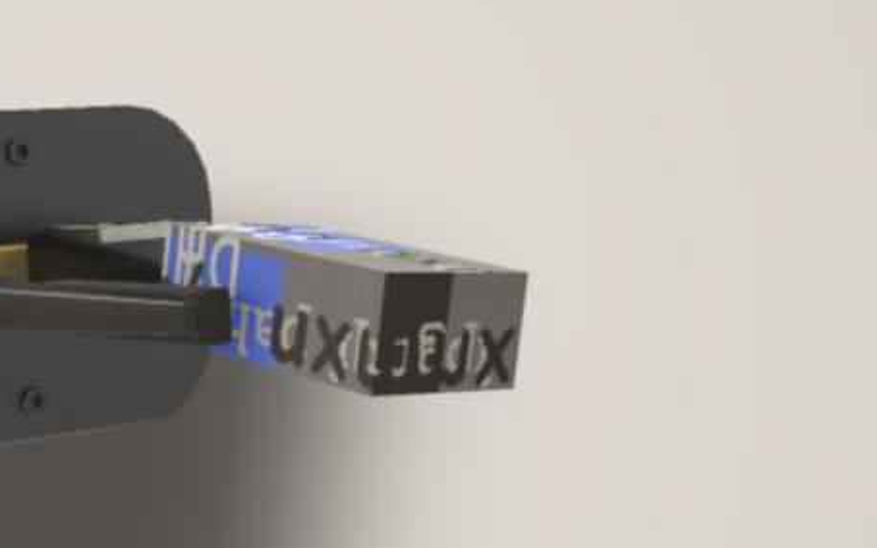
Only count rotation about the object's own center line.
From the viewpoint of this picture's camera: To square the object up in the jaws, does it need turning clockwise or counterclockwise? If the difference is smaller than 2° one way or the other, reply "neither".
Counterclockwise
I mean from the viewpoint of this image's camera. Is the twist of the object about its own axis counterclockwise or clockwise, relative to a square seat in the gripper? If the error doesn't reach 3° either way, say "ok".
Clockwise
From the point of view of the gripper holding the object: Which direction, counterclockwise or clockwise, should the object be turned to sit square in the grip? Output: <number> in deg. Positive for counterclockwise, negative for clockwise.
-5
